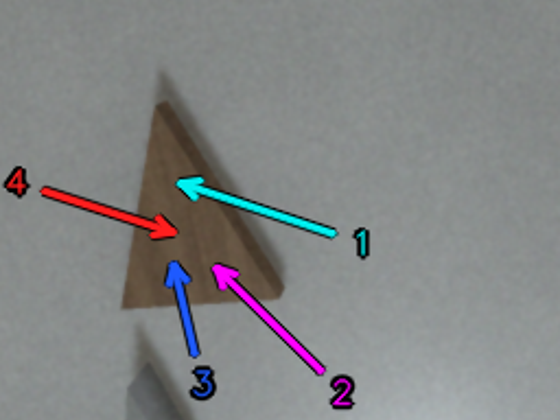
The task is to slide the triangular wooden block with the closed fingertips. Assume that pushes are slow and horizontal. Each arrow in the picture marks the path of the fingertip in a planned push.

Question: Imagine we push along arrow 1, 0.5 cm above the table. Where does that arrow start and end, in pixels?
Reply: From (332, 233) to (181, 183)

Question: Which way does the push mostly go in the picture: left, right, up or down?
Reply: left

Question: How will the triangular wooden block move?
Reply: It slides, and turns counterclockwise by about 30° (seen from above).
